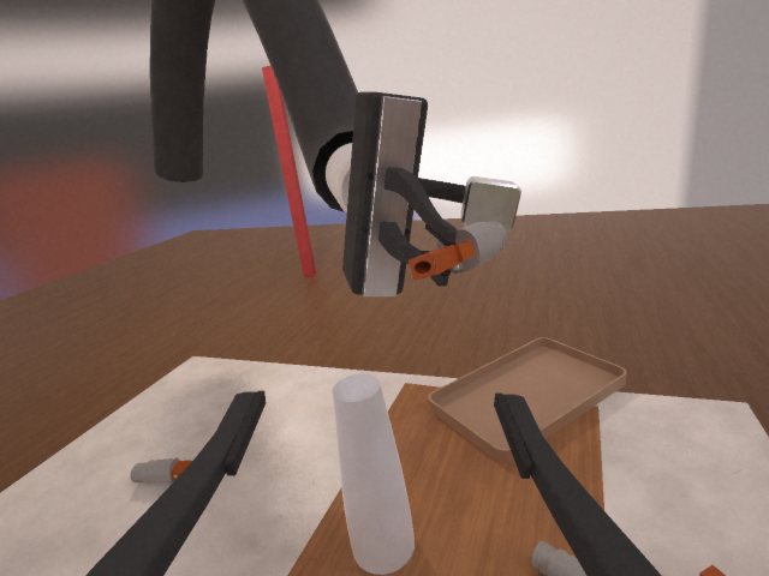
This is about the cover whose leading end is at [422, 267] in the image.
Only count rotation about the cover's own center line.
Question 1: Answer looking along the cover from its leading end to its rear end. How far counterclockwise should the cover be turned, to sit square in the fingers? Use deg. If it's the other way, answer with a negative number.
-30

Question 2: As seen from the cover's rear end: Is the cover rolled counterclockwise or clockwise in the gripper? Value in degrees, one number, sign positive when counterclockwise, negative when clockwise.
-30

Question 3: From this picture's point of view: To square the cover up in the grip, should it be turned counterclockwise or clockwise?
Clockwise

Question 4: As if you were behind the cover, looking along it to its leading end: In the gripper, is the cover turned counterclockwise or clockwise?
Clockwise
